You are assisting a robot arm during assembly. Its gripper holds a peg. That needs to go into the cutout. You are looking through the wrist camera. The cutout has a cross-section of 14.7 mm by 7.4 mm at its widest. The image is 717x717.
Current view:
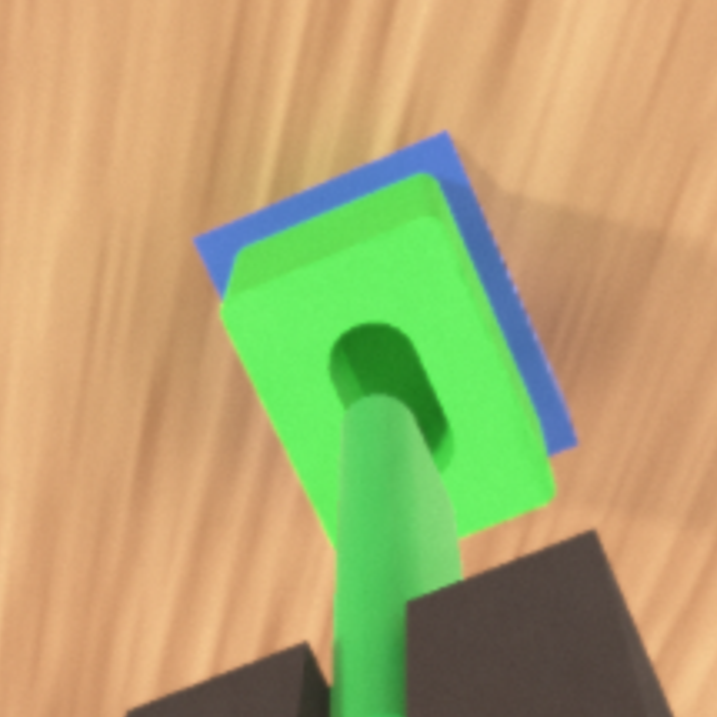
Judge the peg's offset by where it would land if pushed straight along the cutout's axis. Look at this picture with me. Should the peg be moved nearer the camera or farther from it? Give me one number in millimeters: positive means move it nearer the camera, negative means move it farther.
+0.7 mm

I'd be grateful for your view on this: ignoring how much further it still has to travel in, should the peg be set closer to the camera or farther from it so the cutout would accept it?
closer

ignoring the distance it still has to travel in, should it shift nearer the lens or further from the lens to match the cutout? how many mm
nearer the lens, 0.7 mm
